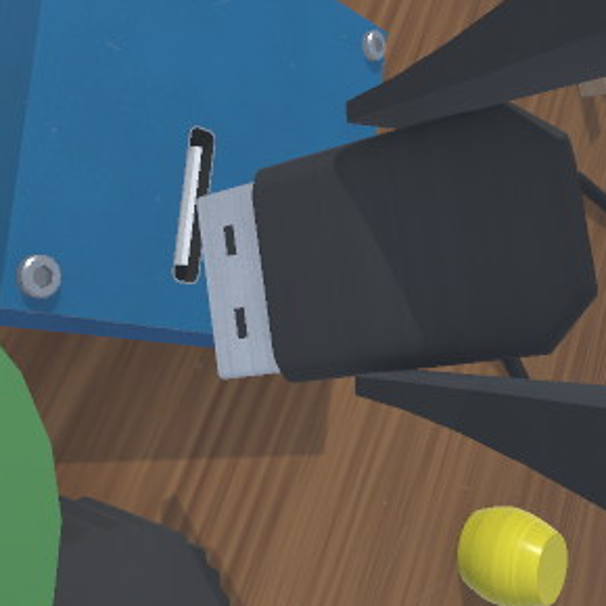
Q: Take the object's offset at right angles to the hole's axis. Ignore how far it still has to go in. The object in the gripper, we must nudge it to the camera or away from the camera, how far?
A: Away from the camera, 14.5 mm.
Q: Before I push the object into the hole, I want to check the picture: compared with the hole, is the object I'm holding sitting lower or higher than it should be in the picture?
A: lower
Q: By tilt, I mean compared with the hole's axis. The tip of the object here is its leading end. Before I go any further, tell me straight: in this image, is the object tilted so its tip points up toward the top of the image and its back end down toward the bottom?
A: No
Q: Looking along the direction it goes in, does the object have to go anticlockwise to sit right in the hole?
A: No
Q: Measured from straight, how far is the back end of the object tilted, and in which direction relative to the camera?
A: 13°, away from the camera
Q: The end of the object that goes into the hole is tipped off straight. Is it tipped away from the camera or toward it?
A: toward
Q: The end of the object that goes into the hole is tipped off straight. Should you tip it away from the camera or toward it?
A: away
